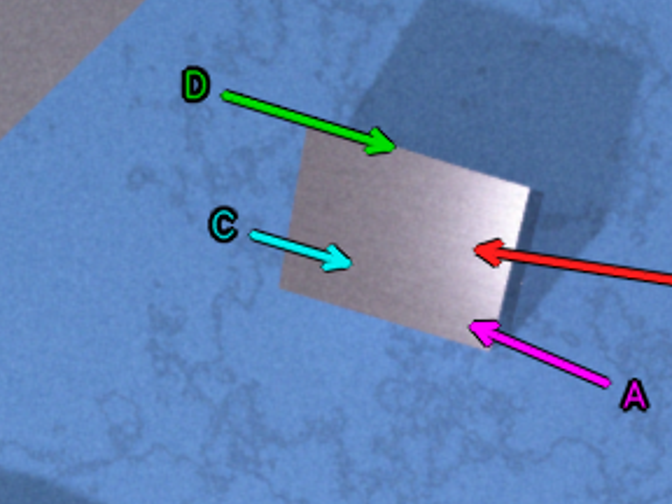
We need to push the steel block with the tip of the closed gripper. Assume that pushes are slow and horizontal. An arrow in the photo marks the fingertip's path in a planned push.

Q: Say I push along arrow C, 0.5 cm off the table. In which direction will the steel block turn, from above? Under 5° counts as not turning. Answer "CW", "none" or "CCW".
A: CCW
